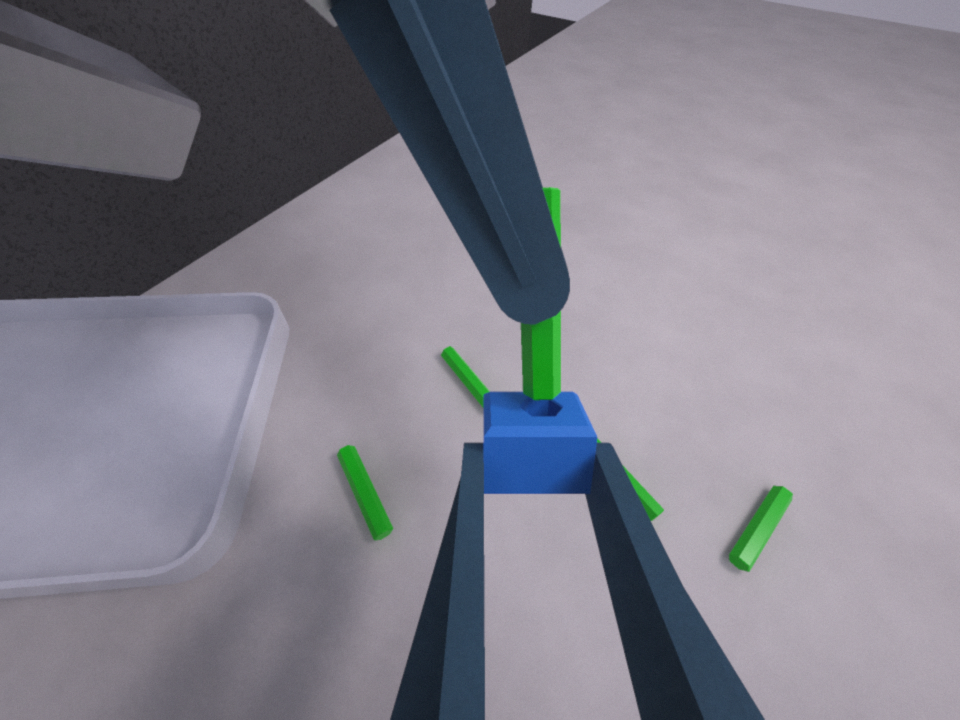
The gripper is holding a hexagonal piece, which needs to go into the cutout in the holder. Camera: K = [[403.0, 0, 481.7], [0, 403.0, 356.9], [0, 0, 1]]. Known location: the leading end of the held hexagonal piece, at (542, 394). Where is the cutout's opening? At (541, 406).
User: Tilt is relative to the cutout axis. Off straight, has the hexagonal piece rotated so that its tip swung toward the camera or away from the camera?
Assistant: Toward the camera

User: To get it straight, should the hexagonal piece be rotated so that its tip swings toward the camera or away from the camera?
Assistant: Away from the camera

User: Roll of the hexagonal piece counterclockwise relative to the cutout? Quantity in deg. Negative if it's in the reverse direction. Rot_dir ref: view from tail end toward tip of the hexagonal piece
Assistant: -3.0
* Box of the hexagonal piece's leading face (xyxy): [526, 388, 558, 400]
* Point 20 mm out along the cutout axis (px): (546, 326)
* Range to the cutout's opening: 9.8 cm
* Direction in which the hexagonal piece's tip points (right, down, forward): [0.06, 0.95, 0.29]
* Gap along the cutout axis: 3.2 mm
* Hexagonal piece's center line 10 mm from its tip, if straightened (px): (544, 354)
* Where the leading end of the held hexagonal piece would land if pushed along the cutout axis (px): (541, 406)
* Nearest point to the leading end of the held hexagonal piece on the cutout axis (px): (541, 394)
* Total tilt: 6.2°
